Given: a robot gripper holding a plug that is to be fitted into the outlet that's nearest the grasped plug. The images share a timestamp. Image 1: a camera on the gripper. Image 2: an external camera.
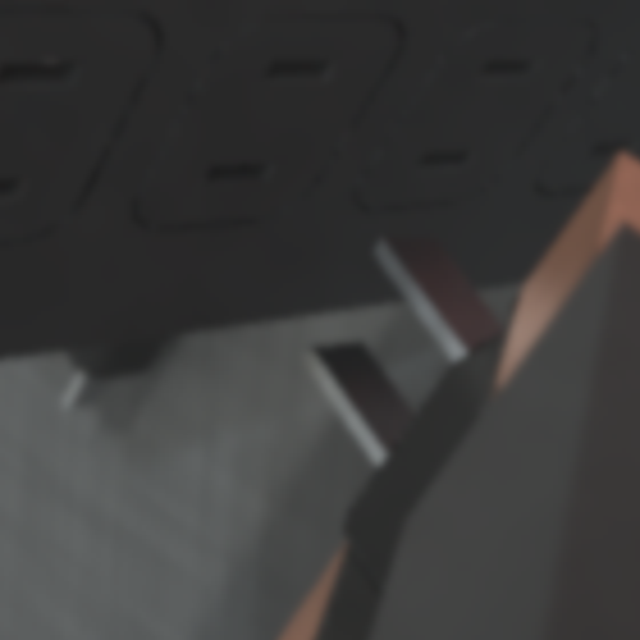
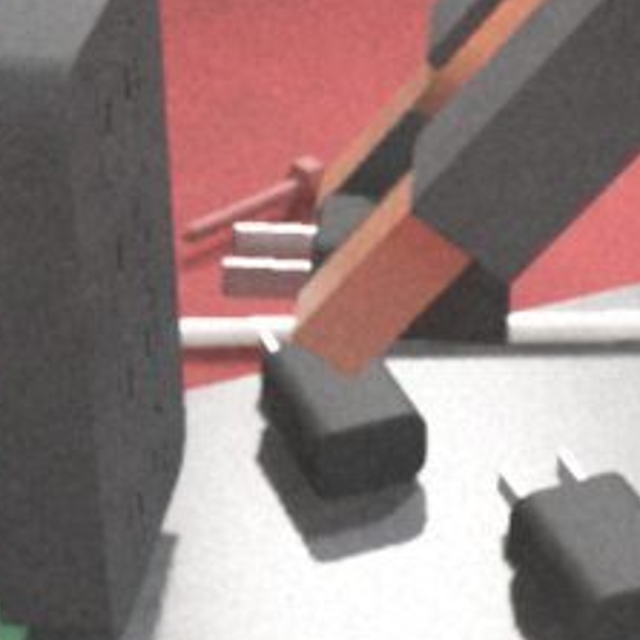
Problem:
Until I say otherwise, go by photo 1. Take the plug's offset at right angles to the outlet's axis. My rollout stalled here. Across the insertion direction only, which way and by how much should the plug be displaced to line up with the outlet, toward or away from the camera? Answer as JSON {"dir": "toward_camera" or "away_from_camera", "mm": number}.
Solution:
{"dir": "toward_camera", "mm": 2.5}
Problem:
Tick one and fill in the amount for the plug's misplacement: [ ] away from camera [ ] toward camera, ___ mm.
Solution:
Away from camera, 2.5 mm
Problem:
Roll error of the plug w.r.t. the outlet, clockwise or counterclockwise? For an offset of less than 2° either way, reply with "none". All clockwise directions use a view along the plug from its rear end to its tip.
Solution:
clockwise
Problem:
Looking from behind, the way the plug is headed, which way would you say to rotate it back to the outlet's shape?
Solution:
Counterclockwise.
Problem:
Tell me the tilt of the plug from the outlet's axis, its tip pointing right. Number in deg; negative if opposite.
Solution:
-2
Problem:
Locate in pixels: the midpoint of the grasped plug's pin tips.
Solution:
(365, 295)
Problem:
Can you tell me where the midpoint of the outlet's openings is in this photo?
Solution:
(268, 125)
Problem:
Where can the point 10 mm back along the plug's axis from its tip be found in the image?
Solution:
(429, 383)
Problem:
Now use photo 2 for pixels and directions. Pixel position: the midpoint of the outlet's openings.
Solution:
(129, 239)
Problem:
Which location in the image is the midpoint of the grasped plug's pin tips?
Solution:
(228, 260)
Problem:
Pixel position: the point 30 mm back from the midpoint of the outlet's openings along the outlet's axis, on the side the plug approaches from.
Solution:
(303, 252)
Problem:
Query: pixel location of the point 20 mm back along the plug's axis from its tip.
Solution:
(347, 265)
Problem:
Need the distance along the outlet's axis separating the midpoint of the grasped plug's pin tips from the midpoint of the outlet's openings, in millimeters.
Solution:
17.6
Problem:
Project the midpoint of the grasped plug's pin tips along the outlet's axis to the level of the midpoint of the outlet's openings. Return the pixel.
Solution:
(126, 252)
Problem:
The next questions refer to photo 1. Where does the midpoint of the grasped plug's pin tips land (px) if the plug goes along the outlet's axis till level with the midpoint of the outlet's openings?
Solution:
(268, 143)
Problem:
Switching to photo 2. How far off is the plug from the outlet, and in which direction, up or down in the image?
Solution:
2.3 mm down
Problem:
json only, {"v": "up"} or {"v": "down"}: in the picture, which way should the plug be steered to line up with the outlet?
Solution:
{"v": "up"}
